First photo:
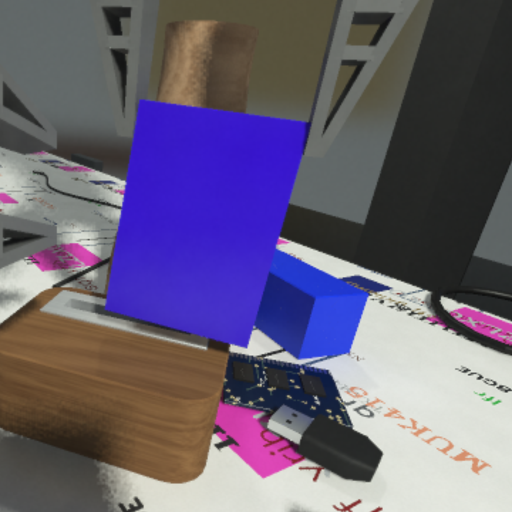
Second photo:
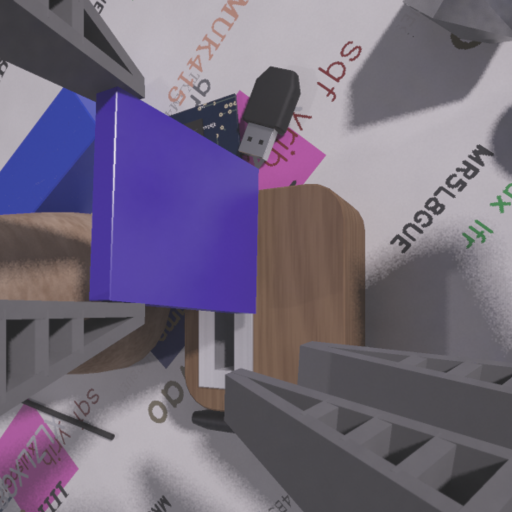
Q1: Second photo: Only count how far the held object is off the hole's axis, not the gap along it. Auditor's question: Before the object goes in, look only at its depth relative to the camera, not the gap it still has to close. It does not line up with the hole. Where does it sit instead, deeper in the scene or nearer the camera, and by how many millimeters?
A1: Nearer the camera, 8.9 mm
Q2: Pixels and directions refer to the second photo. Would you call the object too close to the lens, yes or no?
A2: Yes
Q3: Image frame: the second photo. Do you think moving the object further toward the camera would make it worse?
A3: Yes
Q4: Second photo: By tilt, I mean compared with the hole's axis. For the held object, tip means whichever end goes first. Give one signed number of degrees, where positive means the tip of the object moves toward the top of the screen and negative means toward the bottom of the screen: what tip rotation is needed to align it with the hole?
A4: 2
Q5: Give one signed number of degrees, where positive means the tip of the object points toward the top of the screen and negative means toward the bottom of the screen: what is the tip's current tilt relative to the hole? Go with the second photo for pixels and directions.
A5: -2
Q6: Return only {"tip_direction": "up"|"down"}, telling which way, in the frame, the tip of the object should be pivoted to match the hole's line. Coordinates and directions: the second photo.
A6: {"tip_direction": "up"}
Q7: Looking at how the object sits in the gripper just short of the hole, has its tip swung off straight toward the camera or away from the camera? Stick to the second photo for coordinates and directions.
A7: Its tip has swung 5° toward the camera.
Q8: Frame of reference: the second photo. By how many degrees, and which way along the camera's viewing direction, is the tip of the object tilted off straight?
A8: 5° toward the camera
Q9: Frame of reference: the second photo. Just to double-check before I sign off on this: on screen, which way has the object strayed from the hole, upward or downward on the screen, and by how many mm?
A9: Upward, 21.5 mm
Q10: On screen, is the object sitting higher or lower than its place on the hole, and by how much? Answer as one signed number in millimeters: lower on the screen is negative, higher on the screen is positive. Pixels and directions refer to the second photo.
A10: +21.5 mm
